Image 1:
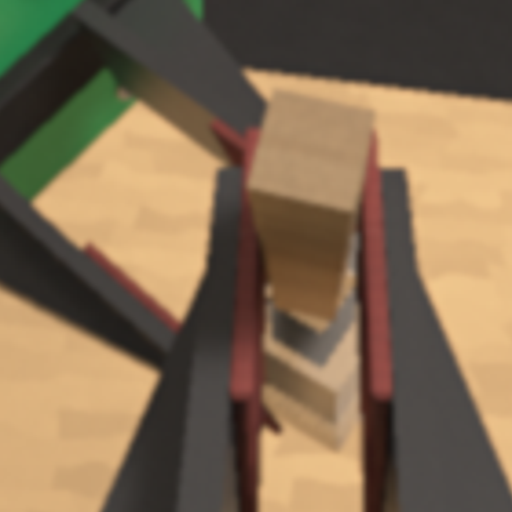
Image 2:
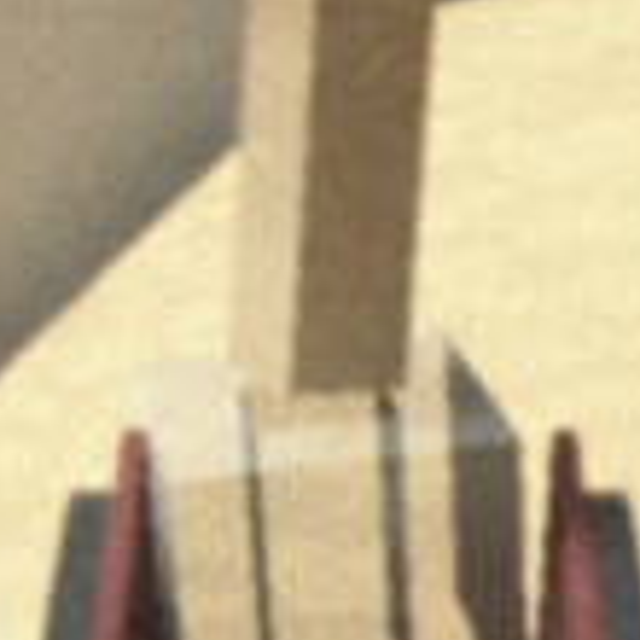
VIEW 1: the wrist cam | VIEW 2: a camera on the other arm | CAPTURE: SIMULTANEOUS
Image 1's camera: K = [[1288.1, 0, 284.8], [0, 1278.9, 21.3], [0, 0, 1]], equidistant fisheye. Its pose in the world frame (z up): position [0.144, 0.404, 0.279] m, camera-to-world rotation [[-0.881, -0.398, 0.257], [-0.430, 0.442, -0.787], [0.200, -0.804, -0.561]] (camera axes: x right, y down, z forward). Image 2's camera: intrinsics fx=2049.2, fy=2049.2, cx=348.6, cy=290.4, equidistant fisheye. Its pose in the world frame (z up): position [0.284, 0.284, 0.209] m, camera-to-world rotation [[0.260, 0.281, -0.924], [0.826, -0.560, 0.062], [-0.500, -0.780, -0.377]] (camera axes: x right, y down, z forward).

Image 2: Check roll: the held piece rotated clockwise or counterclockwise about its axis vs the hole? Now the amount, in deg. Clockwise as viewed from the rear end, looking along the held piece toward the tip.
Counterclockwise, 19°
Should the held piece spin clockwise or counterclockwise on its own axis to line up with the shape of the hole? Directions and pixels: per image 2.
Clockwise
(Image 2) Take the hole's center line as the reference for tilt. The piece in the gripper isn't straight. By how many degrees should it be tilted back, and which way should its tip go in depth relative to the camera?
7°, tip away from the camera
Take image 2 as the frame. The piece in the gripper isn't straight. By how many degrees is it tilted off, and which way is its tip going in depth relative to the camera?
7°, tip toward the camera
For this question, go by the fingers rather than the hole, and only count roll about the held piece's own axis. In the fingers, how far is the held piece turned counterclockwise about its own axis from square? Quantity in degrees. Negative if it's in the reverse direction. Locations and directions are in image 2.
-13
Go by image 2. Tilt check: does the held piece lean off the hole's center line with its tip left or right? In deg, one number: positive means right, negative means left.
-8
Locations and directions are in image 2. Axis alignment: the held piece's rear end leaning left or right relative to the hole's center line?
Right
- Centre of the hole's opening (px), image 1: (312, 289)
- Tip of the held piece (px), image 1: (311, 285)
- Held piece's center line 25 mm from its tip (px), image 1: (312, 254)
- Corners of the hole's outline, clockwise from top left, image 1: (302, 247), (358, 279), (322, 332), (266, 299)
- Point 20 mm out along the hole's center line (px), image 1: (312, 236)
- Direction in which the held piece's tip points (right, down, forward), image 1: [0.02, 0.34, 0.94]
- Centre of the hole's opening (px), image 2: (317, 398)
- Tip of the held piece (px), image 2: (315, 378)
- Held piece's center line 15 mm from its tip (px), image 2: (332, 133)
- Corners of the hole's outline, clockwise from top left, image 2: (237, 383), (373, 367), (401, 415), (257, 432)
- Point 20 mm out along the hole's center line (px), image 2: (295, 78)
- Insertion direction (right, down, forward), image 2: [0.06, 0.95, 0.31]
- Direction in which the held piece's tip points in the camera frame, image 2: [-0.07, 0.98, 0.18]
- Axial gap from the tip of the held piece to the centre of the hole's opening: 1 mm
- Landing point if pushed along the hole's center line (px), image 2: (317, 399)
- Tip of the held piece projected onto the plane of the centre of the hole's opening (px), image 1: (311, 289)
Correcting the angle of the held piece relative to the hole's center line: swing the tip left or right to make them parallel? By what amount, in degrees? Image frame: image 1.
0°
